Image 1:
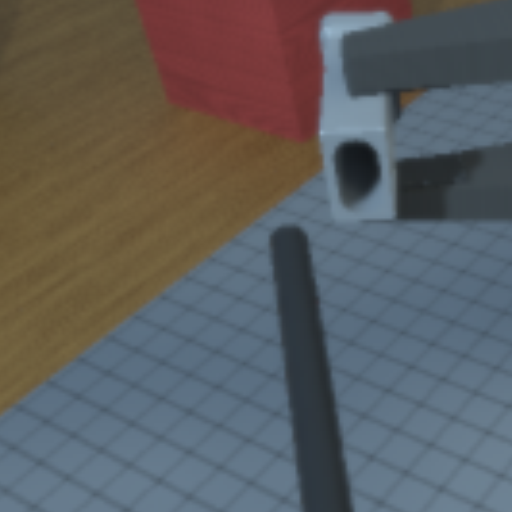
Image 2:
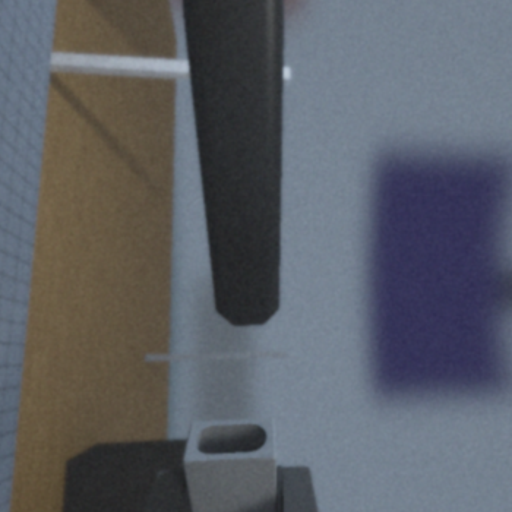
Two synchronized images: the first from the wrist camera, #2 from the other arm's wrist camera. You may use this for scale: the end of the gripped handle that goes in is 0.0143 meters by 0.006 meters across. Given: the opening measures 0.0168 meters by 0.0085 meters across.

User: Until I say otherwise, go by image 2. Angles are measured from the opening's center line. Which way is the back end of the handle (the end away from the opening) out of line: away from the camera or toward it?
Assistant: Toward it

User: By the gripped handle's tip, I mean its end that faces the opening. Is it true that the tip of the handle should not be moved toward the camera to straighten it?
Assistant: No

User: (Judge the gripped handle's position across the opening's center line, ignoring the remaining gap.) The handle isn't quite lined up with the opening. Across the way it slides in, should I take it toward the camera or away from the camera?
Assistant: toward

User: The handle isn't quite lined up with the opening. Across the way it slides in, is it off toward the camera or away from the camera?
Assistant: away
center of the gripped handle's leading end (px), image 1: (290,245)
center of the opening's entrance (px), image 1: (359,177)
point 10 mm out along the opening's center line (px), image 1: (358,209)
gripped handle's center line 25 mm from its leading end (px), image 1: (305,346)
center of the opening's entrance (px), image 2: (231,438)
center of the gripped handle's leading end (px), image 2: (248,320)
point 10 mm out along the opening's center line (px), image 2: (228,405)
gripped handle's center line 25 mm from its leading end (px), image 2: (243,217)
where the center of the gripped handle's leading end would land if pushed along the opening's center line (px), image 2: (252,406)
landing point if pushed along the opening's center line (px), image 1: (300,158)

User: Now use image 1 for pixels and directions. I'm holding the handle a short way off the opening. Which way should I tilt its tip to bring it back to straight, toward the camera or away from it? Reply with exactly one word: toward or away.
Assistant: toward
